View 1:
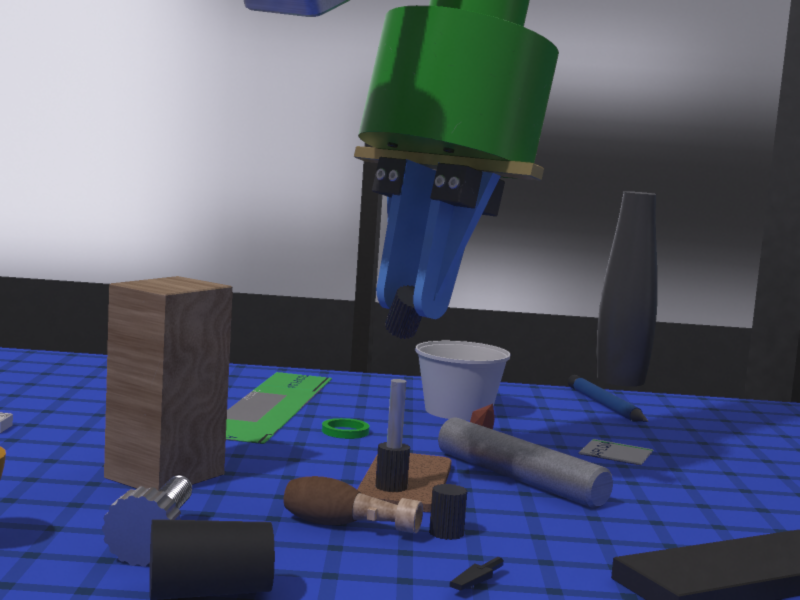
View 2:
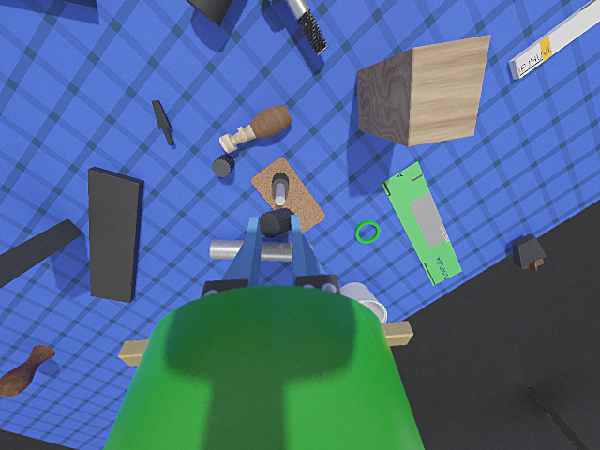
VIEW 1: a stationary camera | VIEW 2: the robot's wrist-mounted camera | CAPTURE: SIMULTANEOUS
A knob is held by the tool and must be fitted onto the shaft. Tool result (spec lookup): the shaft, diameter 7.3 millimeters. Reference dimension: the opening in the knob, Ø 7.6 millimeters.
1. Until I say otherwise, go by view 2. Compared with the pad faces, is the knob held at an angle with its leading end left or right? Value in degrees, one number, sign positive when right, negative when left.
30

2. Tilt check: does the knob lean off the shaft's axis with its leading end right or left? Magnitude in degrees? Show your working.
Leading end at (286, 219)
20 mm back along its center line: (269, 225)
If it were straight, that would be at (286, 234)
The difference has a component of 17.7 px left
At about 1.73 px/mm, that's 17.7 / 1.73 = 10.2 mm
Its back end leans asin(10.2 / 20) = 31° that way, so its leading end points right
Answer: Right, 31 degrees

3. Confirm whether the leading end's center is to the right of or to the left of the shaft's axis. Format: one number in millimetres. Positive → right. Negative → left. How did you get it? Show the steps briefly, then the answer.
Leading end at (286, 219), shaft at (279, 200)
Gap along the axis ≈ 24.5 mm
Pushed straight on, it lands at (285, 204)
Its miss has a component of 5.9 px right
Scale that way ≈ 1.35 px/mm
Offset = 5.9 / 1.35 = 4.4 mm
Answer: 4.4

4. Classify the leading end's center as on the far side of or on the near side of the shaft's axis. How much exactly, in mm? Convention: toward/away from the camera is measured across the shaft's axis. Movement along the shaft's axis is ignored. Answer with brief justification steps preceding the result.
View 2: leading end at (286, 219), shaft at (279, 200)
View 1: leading end at (400, 327), shaft at (398, 380)
Let g be the gap along the axis, d the offset away from view 2's camera, and s the offset to the right in view 2
s ≈ 4.4 mm
In view 2 it looks 11.9 mm out along the axis: 0.37 g + 0.93 d - 0.03 s = 11.9
In view 1 it looks 25.0 mm out along the axis: 0.97 g + 0.16 d + 0.16 s = 25.0
Solving: g = 24.5 mm, d = 3.2 mm
Answer: Far side, 3.2 mm

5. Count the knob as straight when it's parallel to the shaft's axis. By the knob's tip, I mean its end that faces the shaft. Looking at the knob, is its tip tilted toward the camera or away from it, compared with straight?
away

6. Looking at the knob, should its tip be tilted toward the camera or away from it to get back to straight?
toward
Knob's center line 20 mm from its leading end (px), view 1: (412, 296)
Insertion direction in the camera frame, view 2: [-0.08, -0.45, 0.89]
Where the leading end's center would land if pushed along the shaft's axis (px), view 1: (397, 378)
